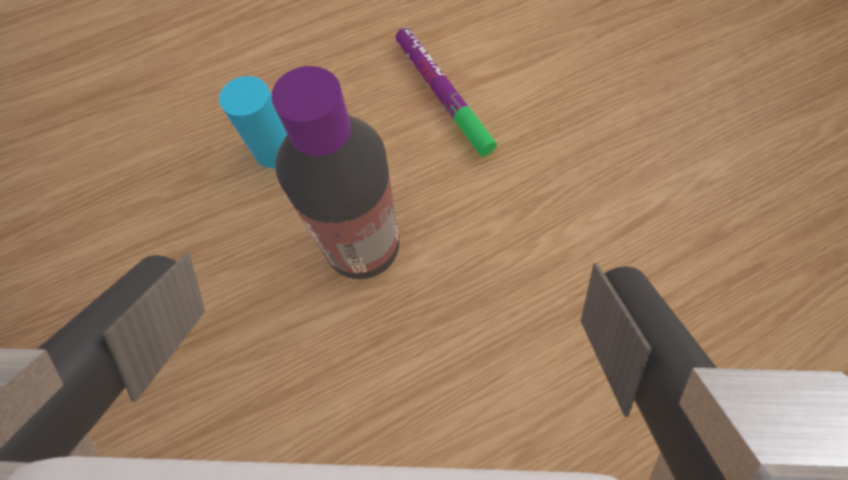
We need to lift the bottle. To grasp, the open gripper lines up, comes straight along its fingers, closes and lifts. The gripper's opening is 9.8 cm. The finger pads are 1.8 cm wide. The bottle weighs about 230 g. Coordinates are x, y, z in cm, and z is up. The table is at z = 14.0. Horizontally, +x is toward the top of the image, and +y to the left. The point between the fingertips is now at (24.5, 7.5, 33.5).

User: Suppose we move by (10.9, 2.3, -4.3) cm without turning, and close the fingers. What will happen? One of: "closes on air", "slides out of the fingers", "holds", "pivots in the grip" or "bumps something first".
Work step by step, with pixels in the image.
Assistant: Open fingertips: (242, 72) and (465, 75)
Their height above the table: 15.3 cm
Way in: clear.
The fingers overlap it by 2.5 cm from their tips.
Width at the pads: 2.8 cm
Once gripped, the pads press on it head-on.
Weight: about 230 g
Center of mass: (346, 201)
The pads can hold that.
Answer: holds

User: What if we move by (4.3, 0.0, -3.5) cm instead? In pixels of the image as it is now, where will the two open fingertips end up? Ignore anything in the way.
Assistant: (267, 197) and (536, 202)

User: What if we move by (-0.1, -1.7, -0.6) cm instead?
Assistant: (270, 292) and (642, 301)

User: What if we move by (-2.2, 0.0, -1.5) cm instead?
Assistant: (209, 378) and (579, 388)

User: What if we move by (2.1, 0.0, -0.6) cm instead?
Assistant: (221, 218) and (569, 226)
